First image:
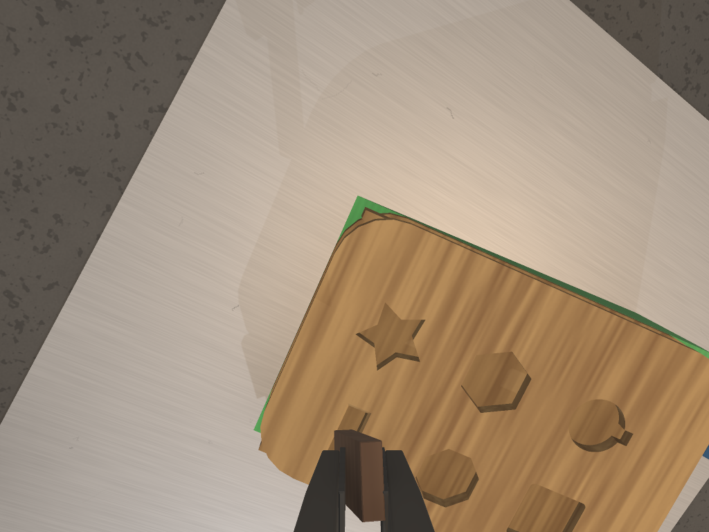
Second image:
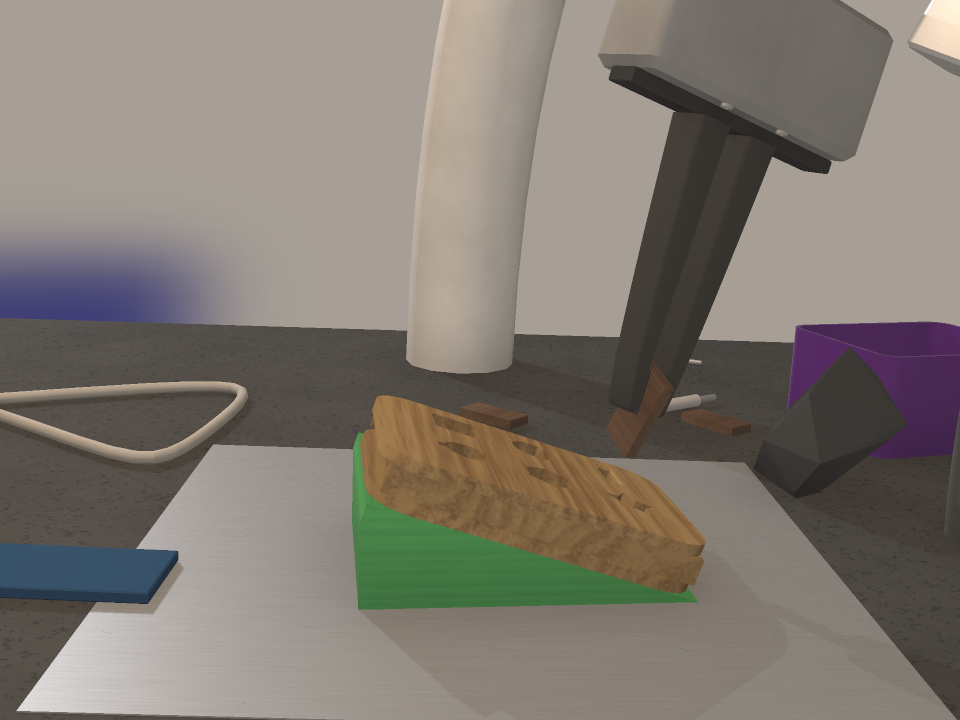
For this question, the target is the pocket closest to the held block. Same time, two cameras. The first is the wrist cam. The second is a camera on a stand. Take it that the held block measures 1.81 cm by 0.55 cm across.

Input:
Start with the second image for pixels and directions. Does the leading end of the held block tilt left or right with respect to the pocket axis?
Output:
left

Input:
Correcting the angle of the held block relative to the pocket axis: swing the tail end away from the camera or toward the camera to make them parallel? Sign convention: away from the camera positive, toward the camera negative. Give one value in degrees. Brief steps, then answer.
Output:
If it were straight, the held block would be seen about 79° from end-on
It's seen about 57° from end-on
Its tail end leans 79 - 57 = 22° toward the camera, so its leading end points away from the camera
=> 22

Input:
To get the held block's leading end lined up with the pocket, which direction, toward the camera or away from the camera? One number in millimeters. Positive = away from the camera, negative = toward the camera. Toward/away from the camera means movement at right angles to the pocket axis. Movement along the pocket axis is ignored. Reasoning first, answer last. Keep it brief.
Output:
The second image: leading end at [620, 443], pocket at [608, 474]
The first image: leading end at [343, 461], pocket at [346, 436]
Let g be the gap along the axis, d the offset away from the second image's camera, and s the offset to the right in the second image
s ≈ -0.3 mm
In the second image it looks 14.4 mm out along the axis: 0.98 g + 0.22 d = 14.4
In the first image it looks -0.4 mm across the axis (right is positive): -0.68 d - 0.74 s = -0.4
Solving: g = 14.5 mm, d = 0.9 mm
=> -0.9

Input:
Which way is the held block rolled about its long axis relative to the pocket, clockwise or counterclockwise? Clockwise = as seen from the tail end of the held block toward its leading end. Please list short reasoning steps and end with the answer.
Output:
Across its leading end, its midline runs from [610, 428] to [629, 457]
Matched to the pocket, that would run from [618, 430] to [622, 456]
So it's rolled about 24° counterclockwise
=> counterclockwise

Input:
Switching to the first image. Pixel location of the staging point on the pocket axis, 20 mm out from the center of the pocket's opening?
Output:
[345, 467]

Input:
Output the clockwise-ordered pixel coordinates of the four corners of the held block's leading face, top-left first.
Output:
[333, 430], [351, 429], [354, 492], [335, 494]

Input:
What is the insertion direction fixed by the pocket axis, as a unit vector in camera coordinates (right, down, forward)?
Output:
[0.00, -0.18, 0.98]

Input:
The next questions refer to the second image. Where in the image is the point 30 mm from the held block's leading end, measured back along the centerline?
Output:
[649, 391]

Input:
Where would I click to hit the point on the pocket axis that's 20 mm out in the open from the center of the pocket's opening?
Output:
[625, 432]

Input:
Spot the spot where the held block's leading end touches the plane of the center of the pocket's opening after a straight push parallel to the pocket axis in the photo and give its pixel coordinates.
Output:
[608, 473]

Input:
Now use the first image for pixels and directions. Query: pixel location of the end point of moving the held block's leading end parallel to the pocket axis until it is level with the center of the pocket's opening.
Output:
[344, 439]
